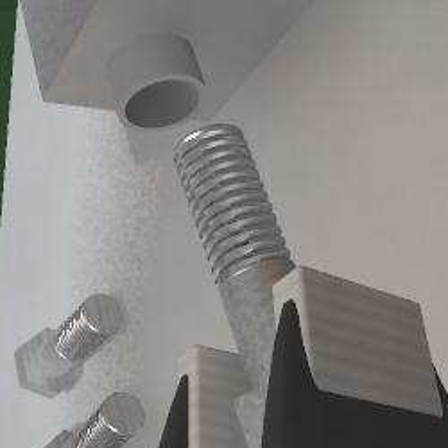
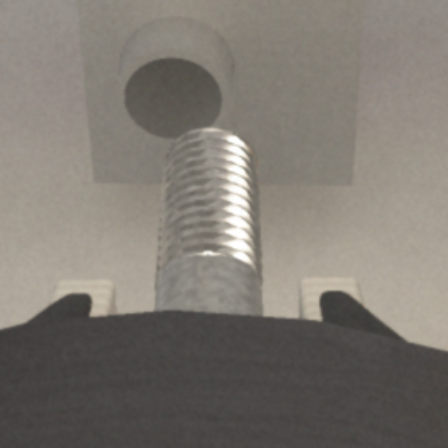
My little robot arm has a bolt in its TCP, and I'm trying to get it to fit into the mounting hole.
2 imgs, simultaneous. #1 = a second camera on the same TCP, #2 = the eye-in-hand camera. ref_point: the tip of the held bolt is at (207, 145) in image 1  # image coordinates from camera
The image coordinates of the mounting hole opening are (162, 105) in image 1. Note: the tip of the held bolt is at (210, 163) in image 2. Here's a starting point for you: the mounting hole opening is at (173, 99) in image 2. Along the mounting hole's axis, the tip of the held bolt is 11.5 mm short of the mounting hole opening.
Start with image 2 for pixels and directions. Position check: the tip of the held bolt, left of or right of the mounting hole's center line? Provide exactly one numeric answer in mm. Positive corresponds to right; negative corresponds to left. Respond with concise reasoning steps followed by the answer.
Tip at (210, 163), mounting hole at (173, 99)
Gap along the axis ≈ 11.5 mm
Pushed straight in, it lands at (214, 112)
Its miss has a component of 42.4 px right
Scale that way ≈ 7.57 px/mm
Offset = 42.4 / 7.57 = 5.6 mm
Final answer: 5.6
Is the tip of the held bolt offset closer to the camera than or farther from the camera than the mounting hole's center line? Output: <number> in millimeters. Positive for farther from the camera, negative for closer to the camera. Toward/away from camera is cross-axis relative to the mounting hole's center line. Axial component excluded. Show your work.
Image 2: tip at (210, 163), mounting hole at (173, 99)
Image 1: tip at (207, 145), mounting hole at (162, 105)
Let g be the gap along the axis, d the offset away from image 2's camera, and s the offset to the right in image 2
s ≈ 5.6 mm
In image 2 it looks 7.4 mm out along the axis: 0.55 g + 0.83 d - 0.03 s = 7.4
In image 1 it looks 7.8 mm out along the axis: 0.83 g + 0.39 d - 0.4 s = 7.8
Solving: g = 11.3 mm, d = 1.6 mm
Final answer: 1.6
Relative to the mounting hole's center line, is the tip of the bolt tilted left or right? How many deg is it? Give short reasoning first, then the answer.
Tip at (210, 163)
20 mm back along its center line: (209, 271)
If it were straight, that would be at (203, 269)
The difference has a component of 5.8 px right
At about 8.99 px/mm, that's 5.8 / 8.99 = 0.6 mm
Its back end leans asin(0.6 / 20) = 2° that way, so its tip points left
Final answer: Left, 2°
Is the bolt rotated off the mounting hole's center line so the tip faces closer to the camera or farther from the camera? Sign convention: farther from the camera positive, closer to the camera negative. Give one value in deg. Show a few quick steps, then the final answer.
If it were straight, the bolt would be seen about 37° from end-on
It's seen about 37° from end-on
Its back end leans 37 - 37 = 0°
Final answer: 0
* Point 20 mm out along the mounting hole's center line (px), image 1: (194, 209)
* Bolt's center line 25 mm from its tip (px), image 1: (260, 289)
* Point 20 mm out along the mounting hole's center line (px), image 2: (161, 192)
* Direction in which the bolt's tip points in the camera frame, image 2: [-0.01, -0.59, 0.81]
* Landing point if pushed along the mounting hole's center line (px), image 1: (188, 86)
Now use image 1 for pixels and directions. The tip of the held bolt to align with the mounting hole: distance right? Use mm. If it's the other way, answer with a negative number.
-5.0
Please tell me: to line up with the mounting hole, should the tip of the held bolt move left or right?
Left
